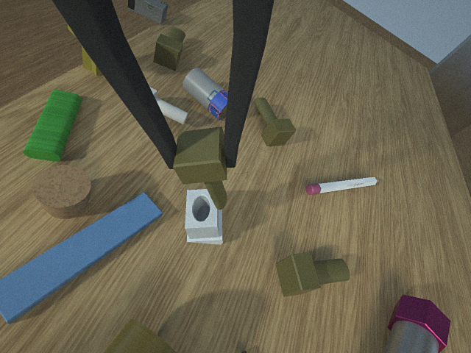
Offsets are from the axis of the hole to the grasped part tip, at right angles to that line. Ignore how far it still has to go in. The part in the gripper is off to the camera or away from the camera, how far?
Away from the camera, 2.3 mm.
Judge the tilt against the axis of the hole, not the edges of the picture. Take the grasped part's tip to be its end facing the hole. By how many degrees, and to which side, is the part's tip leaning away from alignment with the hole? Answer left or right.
8 degrees, right
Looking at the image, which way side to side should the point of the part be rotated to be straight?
Left
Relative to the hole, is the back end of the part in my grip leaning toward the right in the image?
No
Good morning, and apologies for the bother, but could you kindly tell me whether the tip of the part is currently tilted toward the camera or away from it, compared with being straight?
Toward
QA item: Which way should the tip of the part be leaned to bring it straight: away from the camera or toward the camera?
The tip should be leaned 3° away from the camera.
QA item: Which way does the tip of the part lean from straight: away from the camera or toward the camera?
The tip leans 3° toward the camera.
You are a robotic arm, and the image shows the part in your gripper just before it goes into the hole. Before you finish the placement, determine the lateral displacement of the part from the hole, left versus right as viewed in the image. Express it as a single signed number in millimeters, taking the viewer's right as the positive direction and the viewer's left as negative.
+14.0 mm
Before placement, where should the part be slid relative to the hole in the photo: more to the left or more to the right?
It should be slid more to the left.
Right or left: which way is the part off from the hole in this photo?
It's off to the right.
